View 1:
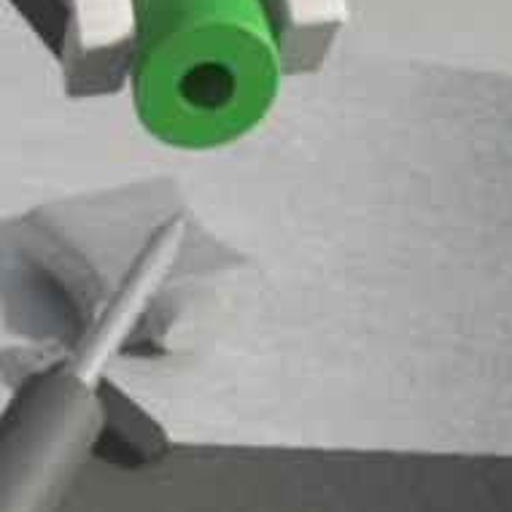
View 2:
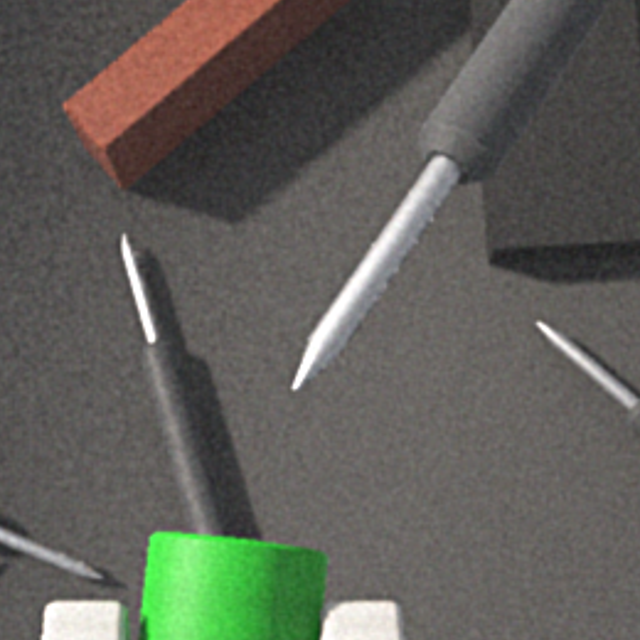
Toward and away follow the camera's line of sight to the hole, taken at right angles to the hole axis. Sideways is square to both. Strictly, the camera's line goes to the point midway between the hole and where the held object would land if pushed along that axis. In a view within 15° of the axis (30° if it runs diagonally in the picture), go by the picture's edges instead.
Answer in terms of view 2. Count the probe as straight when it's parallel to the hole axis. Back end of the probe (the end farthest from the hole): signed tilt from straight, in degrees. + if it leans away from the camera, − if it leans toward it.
8.9°
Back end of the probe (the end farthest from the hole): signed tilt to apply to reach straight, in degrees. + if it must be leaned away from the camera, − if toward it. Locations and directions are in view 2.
-8.9°
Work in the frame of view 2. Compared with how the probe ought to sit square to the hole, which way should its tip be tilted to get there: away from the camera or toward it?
Away from the camera
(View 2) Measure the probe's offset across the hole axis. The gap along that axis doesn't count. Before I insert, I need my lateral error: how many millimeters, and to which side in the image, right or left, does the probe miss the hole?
3.8 mm, right
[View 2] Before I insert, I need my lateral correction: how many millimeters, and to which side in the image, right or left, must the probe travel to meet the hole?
3.8 mm, left
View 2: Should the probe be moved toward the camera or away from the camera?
toward the camera
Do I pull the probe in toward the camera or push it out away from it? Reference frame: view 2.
Pull it in toward the camera, 6.6 mm.
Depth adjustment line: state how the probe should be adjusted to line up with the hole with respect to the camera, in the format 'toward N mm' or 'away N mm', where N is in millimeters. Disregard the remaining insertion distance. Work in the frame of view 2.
toward 6.6 mm
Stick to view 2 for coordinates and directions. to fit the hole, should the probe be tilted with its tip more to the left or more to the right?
right
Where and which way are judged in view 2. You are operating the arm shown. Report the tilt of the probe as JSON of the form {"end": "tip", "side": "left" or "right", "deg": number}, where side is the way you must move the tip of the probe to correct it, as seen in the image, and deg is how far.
{"end": "tip", "side": "right", "deg": 27.2}
